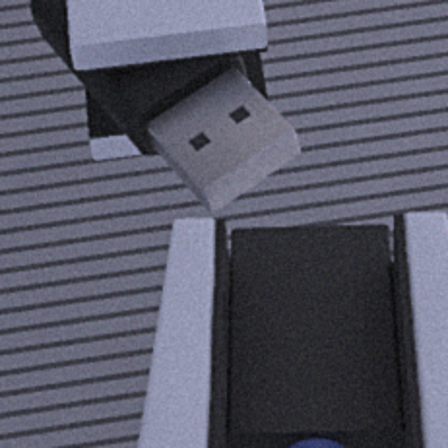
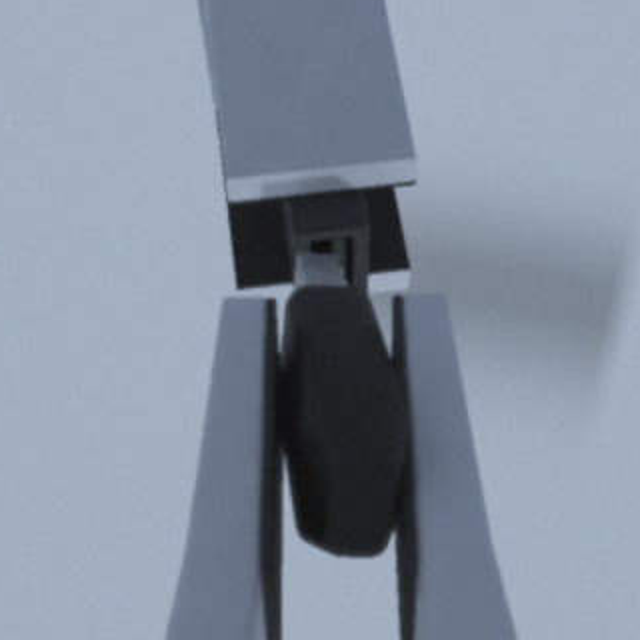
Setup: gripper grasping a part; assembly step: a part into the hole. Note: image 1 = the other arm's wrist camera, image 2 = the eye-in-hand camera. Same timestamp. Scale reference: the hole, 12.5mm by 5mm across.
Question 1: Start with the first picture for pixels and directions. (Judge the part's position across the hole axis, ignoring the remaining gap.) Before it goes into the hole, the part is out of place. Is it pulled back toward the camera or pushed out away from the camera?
Pulled back
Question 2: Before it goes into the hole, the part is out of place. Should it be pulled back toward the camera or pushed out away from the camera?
Pushed out
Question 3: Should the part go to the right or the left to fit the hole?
It should go to the right.
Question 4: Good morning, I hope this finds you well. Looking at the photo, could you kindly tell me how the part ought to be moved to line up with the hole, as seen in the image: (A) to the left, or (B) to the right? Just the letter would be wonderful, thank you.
B
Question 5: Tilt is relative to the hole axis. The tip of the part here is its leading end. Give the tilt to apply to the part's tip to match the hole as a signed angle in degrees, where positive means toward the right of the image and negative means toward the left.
-34°
